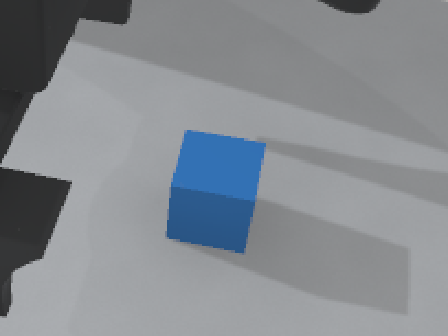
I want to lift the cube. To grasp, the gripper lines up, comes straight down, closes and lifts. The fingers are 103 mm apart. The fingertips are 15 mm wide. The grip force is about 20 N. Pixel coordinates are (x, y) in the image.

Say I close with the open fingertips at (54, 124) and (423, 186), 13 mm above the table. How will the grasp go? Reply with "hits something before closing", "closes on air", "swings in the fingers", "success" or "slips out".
success
